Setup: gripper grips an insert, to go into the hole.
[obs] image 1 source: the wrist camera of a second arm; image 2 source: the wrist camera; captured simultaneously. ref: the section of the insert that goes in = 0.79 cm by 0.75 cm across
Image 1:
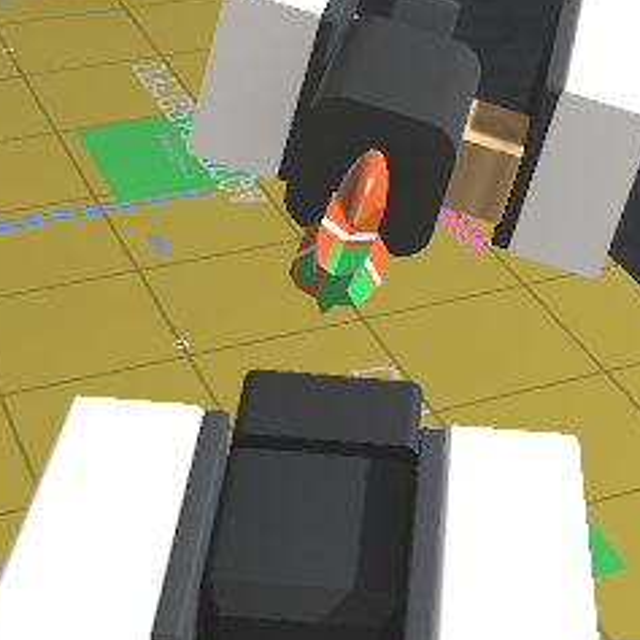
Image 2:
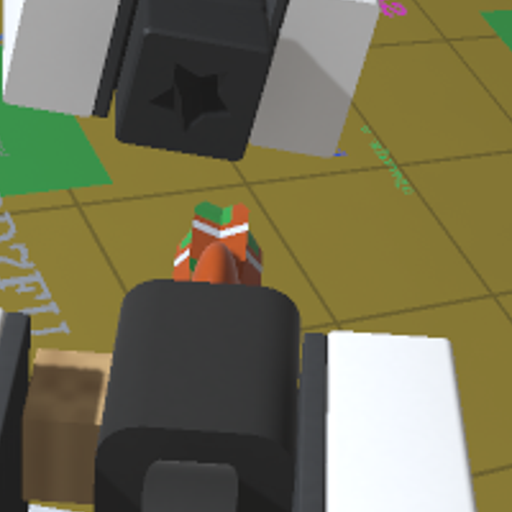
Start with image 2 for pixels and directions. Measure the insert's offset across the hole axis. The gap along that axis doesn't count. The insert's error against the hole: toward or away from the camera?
Away
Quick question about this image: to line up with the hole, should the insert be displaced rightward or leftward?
It should be displaced leftward.
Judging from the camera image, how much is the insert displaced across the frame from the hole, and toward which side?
1.9 mm toward the right
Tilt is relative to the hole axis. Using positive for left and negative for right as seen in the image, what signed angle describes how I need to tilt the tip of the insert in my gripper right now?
6°
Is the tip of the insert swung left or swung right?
It's swung right.
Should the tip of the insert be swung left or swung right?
It should be swung left.
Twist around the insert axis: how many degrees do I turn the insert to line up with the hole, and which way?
11°, clockwise
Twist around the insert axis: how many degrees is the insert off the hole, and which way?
11°, counterclockwise
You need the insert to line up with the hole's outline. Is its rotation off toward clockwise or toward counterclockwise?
It's off toward counterclockwise.
